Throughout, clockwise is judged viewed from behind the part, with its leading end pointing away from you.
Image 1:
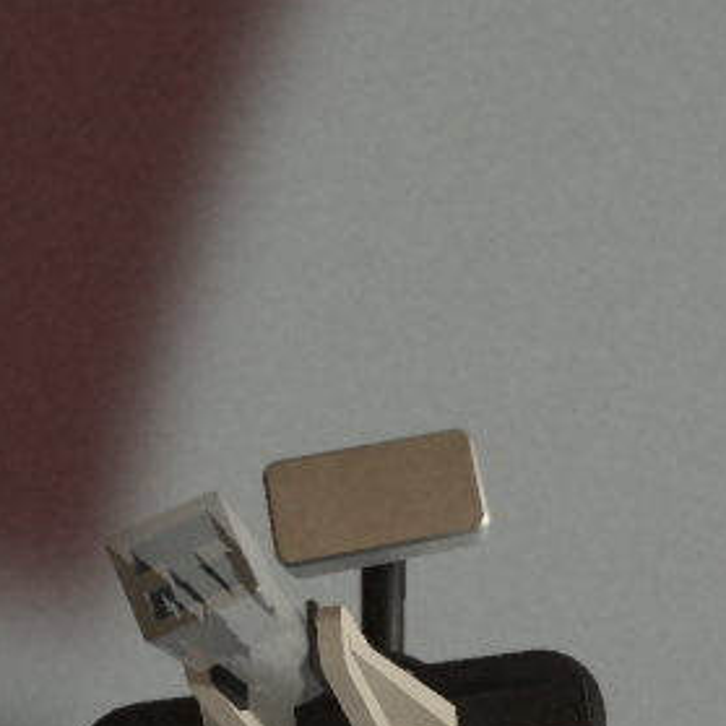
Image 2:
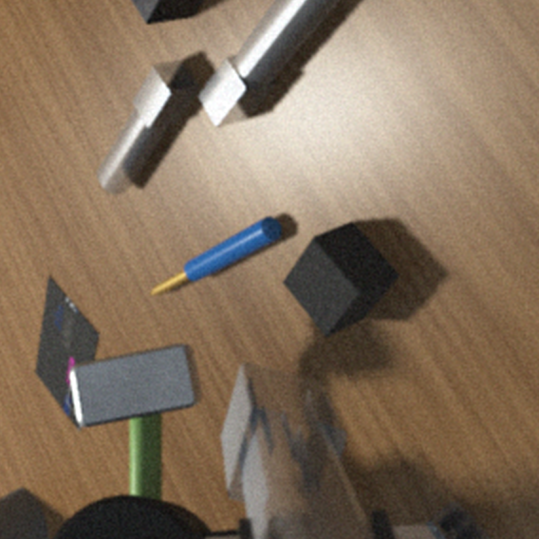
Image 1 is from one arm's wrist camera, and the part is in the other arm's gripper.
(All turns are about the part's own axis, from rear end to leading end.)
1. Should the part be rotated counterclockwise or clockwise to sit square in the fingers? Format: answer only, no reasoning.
counterclockwise
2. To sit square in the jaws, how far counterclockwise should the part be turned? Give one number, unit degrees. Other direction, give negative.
+19.0
